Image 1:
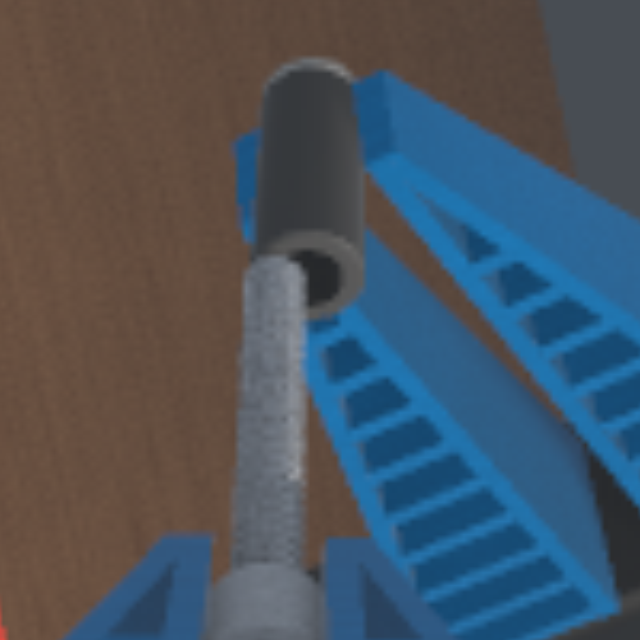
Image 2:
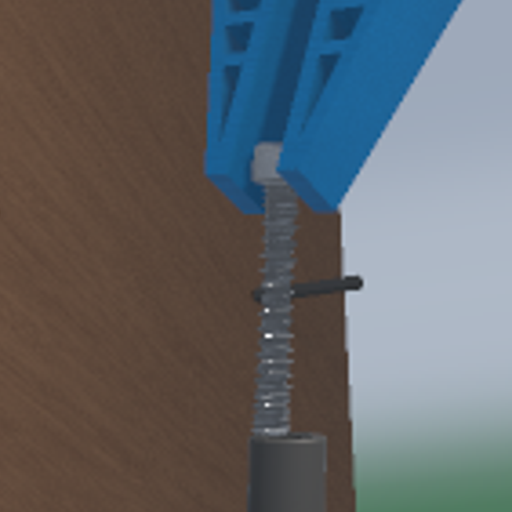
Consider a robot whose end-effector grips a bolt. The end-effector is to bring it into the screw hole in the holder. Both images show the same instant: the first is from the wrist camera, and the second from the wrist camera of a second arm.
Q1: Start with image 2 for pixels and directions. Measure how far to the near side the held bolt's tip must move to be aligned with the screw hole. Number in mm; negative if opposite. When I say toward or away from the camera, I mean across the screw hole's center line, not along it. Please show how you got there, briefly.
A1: Image 2: tip at [270, 432], screw hole at [288, 435]
Image 1: tip at [274, 277], screw hole at [307, 278]
Let g be the gap along the axis, d the offset away from image 2's camera, and s the offset to the right in image 2
s ≈ -2.6 mm
In image 2 it looks 0.4 mm out along the axis: 0.99 g + 0.12 d = 0.4
In image 1 it looks -0.1 mm out along the axis: 0.66 g - 0.63 d - 0.4 s = -0.1
Solving: g = 0.2 mm, d = 2.0 mm
So: 2.0
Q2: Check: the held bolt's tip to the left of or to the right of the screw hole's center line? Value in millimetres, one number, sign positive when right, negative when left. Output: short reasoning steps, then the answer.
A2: Tip at [270, 432], screw hole at [288, 435]
Gap along the axis ≈ 0.2 mm
Pushed straight in, it lands at [270, 433]
Its miss has a component of 17.5 px left
Scale that way ≈ 6.64 px/mm
Offset = 17.5 / 6.64 = 2.6 mm
So: -2.6
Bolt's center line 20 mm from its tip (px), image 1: [270, 431]
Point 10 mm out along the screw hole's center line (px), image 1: [305, 350]
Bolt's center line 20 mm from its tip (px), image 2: [276, 299]
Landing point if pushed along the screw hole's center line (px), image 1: [274, 276]
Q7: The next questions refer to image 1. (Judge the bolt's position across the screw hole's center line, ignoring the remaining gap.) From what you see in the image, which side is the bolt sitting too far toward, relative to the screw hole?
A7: The left
